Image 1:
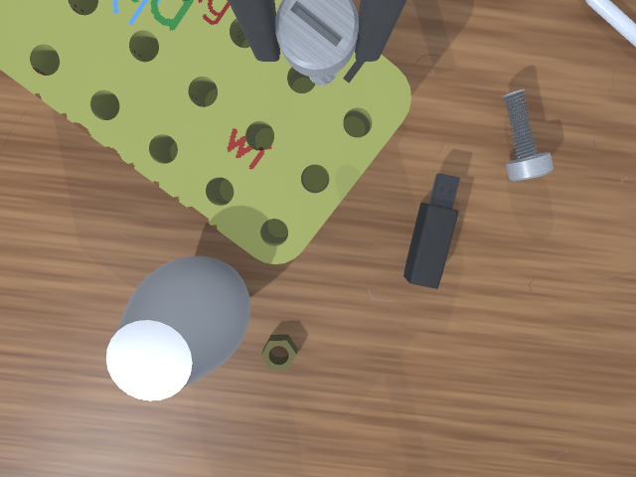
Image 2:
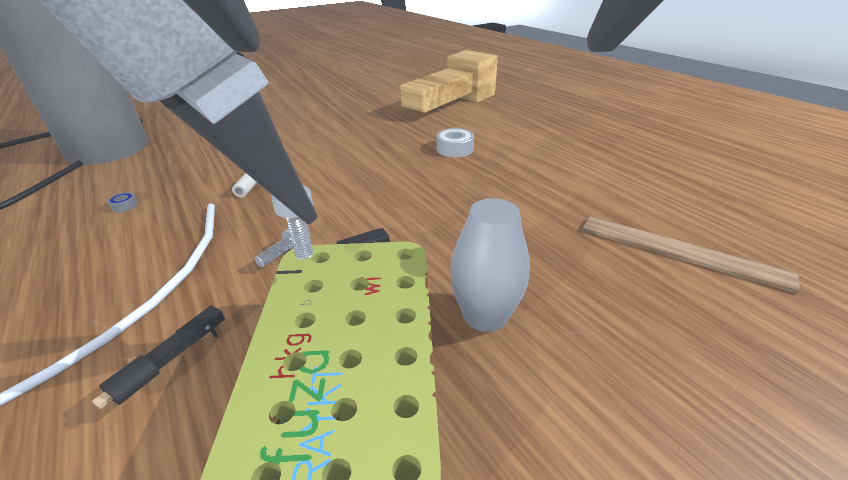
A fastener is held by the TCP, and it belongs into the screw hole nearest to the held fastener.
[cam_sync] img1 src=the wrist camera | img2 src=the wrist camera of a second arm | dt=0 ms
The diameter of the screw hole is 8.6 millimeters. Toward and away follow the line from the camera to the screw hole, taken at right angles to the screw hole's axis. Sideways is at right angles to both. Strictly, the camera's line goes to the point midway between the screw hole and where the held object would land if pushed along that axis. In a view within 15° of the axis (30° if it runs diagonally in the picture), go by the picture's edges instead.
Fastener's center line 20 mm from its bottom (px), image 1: (319, 45)
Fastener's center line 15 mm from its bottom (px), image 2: (298, 226)
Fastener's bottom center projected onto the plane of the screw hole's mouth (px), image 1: (321, 82)
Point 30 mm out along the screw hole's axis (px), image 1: (296, 45)
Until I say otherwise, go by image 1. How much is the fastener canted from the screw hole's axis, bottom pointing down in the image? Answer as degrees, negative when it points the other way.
0
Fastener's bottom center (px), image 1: (322, 70)
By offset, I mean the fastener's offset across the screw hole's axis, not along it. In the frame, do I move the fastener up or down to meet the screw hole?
up
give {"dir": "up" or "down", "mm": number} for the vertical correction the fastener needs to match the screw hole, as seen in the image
{"dir": "up", "mm": 1.3}
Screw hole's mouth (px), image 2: (313, 286)
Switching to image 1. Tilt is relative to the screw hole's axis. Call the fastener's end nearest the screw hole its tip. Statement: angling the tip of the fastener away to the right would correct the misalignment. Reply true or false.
false
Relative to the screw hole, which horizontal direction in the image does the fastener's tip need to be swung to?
Left
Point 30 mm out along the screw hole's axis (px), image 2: (300, 231)
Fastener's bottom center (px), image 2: (304, 254)
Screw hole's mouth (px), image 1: (301, 78)
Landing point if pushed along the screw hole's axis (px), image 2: (310, 278)
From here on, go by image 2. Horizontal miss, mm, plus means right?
-0.7 mm
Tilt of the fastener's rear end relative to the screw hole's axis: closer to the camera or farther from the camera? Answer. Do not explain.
Closer
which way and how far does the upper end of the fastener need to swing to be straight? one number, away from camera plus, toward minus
+2°
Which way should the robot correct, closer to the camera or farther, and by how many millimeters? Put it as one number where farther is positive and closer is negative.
-5.9 mm
